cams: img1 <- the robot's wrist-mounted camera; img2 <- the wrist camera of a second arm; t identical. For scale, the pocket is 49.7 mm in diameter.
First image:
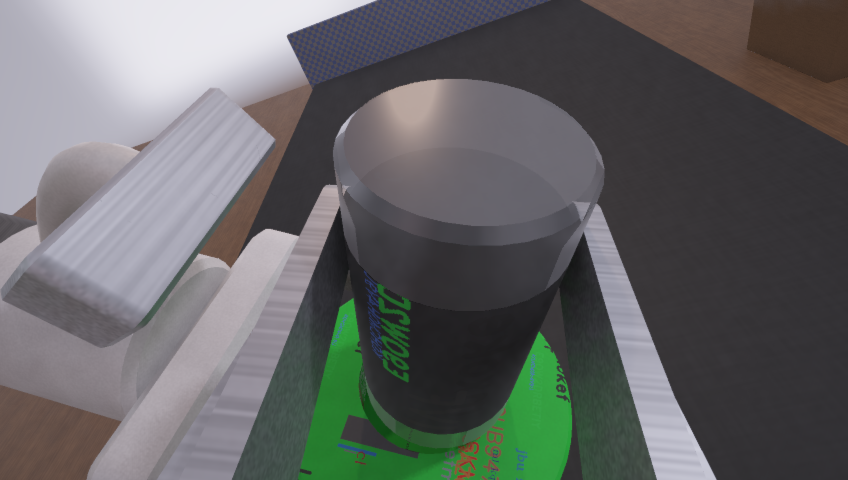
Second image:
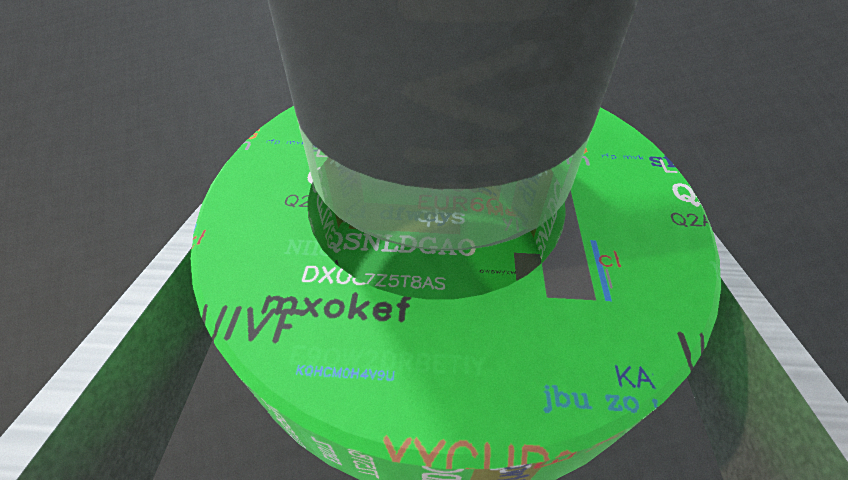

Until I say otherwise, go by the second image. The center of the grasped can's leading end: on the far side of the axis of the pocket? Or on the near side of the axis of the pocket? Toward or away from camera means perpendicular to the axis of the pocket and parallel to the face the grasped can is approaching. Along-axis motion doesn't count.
Far side
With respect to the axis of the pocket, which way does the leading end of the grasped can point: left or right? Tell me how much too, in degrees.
0°
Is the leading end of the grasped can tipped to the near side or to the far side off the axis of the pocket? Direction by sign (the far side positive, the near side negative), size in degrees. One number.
-1
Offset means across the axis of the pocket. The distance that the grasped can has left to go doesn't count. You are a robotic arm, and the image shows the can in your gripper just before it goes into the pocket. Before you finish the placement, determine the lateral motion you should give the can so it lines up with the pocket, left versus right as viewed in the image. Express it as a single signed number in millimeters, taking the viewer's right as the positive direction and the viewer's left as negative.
-0.7 mm
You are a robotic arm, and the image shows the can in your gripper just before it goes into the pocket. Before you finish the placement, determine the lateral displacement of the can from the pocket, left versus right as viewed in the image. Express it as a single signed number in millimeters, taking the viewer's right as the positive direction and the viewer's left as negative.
+0.7 mm
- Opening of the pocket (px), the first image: [429, 378]
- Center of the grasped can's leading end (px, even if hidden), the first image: [437, 374]
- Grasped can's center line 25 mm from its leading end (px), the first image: [442, 336]
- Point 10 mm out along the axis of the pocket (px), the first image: [430, 364]
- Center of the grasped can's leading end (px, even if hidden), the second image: [441, 160]
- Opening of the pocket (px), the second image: [436, 191]
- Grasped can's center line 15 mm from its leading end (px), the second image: [444, 86]
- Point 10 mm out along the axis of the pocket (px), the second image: [437, 150]
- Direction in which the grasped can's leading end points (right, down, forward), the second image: [-0.01, 0.66, 0.75]
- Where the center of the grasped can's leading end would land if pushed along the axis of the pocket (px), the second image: [440, 182]
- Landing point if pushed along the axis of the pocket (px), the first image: [436, 381]
